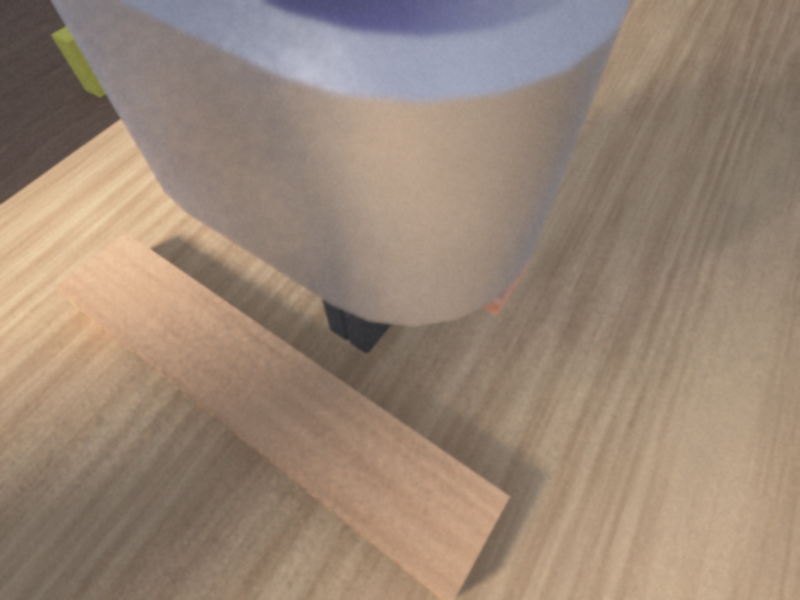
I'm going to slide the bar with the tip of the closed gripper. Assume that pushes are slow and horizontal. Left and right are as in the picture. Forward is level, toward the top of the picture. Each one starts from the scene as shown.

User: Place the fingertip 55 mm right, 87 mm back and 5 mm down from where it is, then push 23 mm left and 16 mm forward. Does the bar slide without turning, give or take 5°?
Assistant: Yes

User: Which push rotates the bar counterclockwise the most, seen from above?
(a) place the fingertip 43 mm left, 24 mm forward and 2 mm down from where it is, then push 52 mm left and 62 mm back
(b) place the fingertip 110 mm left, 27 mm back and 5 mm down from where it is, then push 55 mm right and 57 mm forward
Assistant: (a)

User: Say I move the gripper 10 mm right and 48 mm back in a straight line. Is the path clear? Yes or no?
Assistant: No
